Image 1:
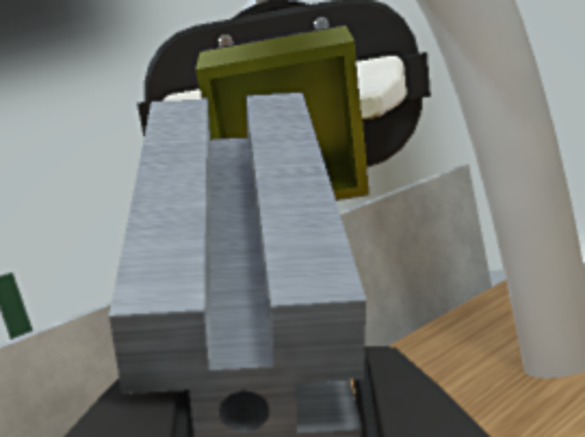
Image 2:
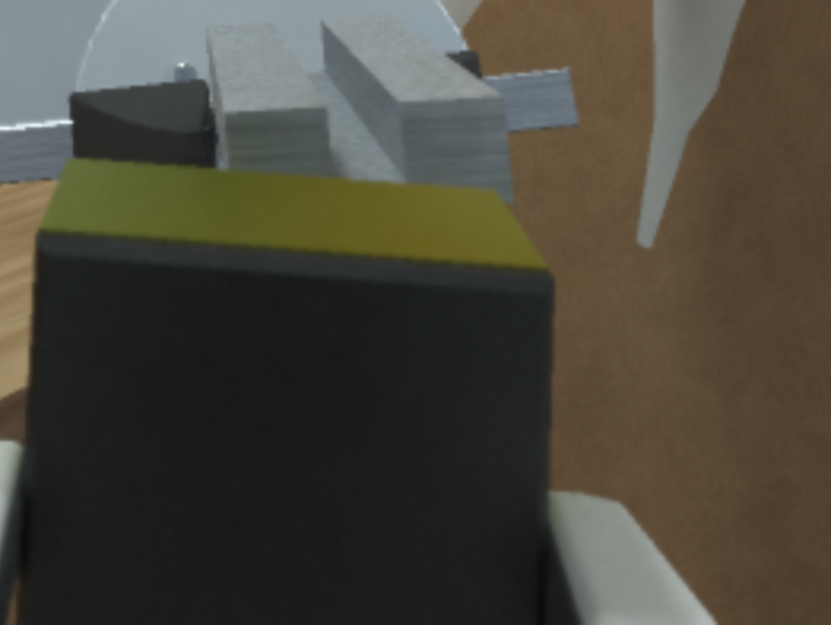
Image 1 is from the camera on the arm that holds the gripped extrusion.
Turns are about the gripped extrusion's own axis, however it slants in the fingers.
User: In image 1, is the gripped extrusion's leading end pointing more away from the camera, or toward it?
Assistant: away
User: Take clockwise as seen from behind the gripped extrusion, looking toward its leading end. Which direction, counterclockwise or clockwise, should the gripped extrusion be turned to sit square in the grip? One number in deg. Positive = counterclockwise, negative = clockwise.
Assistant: -3
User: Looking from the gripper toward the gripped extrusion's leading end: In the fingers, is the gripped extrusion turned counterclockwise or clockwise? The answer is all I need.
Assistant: counterclockwise
